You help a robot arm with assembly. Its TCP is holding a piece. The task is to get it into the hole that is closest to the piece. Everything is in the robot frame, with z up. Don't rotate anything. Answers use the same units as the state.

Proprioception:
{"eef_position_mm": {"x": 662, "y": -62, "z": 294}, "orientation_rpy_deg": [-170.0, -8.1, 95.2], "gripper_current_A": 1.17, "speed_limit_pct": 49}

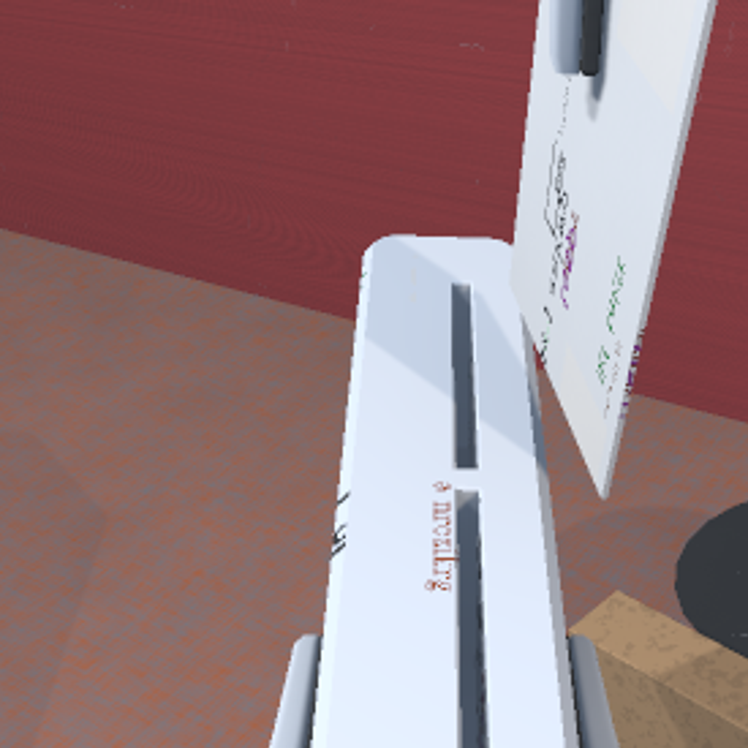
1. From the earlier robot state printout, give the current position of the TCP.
{"x": 662, "y": -62, "z": 294}
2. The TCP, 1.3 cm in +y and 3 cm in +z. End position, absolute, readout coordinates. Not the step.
{"x": 662, "y": -49, "z": 324}
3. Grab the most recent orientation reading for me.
[-170.0, -8.1, 95.2]
